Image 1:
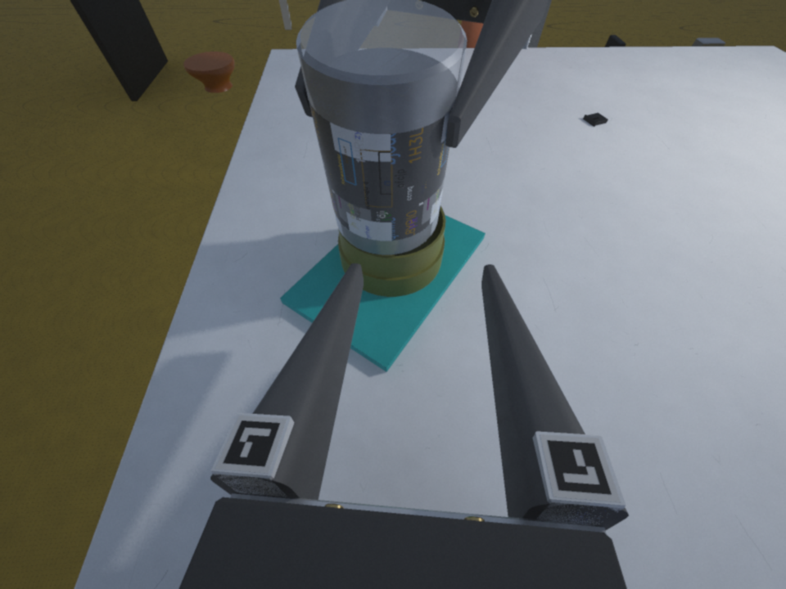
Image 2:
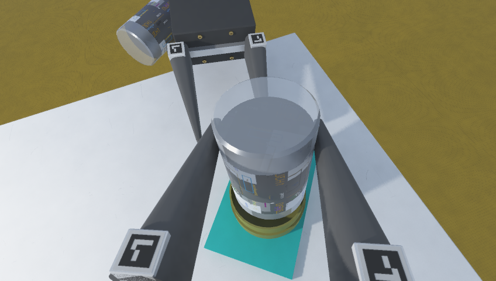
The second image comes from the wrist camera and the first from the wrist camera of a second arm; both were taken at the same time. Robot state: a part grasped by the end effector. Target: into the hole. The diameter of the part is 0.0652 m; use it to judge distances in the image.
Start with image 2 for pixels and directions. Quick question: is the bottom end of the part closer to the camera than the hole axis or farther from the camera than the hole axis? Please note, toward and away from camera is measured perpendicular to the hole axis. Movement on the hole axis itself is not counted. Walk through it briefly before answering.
Image 2: leading end at (269, 185), hole at (267, 189)
Image 1: leading end at (387, 215), hole at (391, 217)
Let g be the gap along the axis, d the offset away from image 2's camera, and s the offset to the right in image 2
s ≈ 2.3 mm
In image 2 it looks 3.8 mm out along the axis: 0.33 g + 0.95 d - 0.01 s = 3.8
In image 1 it looks 1.1 mm out along the axis: 0.74 g - 0.65 d + 0.18 s = 1.1
Solving: g = 3.4 mm, d = 2.8 mm
So: farther
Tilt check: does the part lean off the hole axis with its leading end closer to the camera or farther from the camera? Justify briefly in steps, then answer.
If it were straight, the part would be seen about 20° from end-on
It's seen about 26° from end-on
Its rear end leans 26 - 20 = 6° farther from the camera, so its leading end points closer to the camera
So: closer
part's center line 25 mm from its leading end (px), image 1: (386, 185)
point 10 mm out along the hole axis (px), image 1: (391, 205)
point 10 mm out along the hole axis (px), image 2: (266, 185)
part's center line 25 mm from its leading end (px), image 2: (268, 172)
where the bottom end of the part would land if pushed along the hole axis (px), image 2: (269, 186)
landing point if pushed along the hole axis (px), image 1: (387, 219)
